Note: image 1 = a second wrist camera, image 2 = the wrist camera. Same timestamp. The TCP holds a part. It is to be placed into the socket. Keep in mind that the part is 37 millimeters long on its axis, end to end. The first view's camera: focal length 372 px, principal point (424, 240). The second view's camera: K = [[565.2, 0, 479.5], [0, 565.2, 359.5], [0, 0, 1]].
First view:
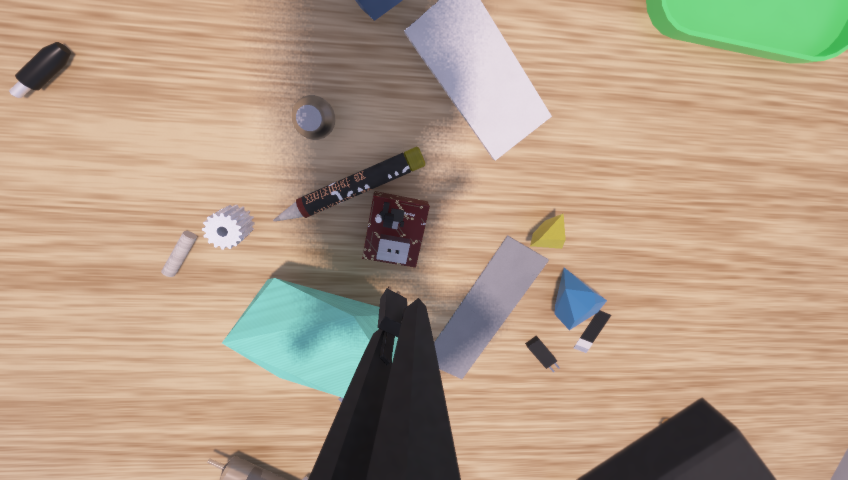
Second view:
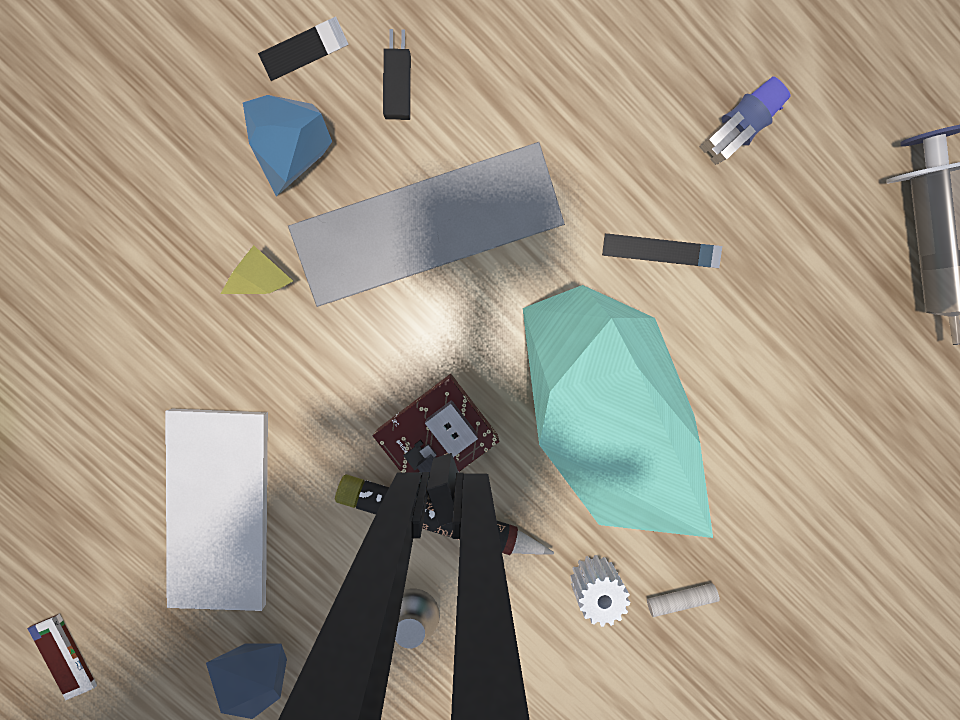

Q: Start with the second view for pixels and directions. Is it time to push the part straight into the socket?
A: No. Swing the part's back end 2° up in the image, pivoting on its tip. Twist it 19° counterclockwise, as seen from its back end. Move the part 1.0 mm left and 0.8 mm down in the image. Then push it straight in.

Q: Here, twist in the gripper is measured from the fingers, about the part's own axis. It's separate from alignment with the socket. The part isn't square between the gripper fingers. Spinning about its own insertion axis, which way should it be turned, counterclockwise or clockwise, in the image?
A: clockwise

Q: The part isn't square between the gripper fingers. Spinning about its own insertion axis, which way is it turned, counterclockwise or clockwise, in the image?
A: counterclockwise
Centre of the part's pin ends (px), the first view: (393, 290)
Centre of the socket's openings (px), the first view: (393, 251)
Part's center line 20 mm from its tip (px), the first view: (393, 308)
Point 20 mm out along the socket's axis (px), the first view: (393, 263)
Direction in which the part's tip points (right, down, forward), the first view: [-0.07, -0.29, 0.95]
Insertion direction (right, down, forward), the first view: [-0.09, -0.32, 0.94]
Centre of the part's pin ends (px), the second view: (449, 462)
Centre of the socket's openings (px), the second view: (451, 431)
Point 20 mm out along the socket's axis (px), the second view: (449, 442)
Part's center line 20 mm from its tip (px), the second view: (446, 483)
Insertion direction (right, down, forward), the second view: [-0.02, -0.09, 1.00]
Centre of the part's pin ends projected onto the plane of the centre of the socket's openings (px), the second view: (453, 429)
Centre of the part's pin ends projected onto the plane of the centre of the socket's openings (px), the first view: (392, 253)
